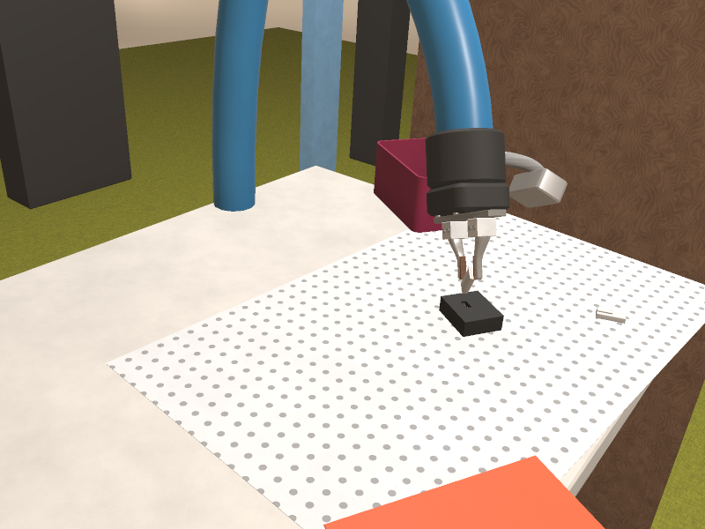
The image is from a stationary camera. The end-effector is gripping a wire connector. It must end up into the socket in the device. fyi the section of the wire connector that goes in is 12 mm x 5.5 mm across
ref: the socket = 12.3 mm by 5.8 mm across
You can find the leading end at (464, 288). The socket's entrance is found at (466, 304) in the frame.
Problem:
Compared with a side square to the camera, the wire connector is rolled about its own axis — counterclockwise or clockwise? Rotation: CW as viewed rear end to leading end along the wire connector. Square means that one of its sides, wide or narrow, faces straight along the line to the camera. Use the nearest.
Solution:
counterclockwise
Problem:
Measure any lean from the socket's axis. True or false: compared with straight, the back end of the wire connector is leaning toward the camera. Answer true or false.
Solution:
true
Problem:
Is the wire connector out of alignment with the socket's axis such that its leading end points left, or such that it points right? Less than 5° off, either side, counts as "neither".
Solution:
left
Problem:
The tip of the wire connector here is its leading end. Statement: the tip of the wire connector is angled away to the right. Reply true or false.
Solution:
false
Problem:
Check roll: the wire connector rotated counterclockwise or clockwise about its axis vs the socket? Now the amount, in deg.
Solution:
Unclear from this view: somewhere between 23° clockwise and 14° counterclockwise. I'd look again from closer, or from another side.
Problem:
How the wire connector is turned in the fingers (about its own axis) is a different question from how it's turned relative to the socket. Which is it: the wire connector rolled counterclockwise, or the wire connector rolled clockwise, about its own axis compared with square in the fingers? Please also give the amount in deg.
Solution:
Hard to tell from this view: somewhere between 31° clockwise and 7° counterclockwise. A closer look or another angle would help.
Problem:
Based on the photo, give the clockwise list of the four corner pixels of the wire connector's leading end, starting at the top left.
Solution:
(460, 283), (465, 283), (467, 293), (462, 293)
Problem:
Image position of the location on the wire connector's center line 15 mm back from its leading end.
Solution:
(468, 280)
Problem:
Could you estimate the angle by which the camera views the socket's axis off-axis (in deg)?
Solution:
60°
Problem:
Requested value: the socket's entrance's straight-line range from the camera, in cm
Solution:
69.0 cm
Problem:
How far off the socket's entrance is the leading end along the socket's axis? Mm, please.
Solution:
18.9 mm
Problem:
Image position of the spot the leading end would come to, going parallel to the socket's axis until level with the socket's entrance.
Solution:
(461, 305)
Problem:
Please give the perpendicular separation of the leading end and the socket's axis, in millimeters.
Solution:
5.3 mm
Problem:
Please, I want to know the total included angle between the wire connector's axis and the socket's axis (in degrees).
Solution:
29°
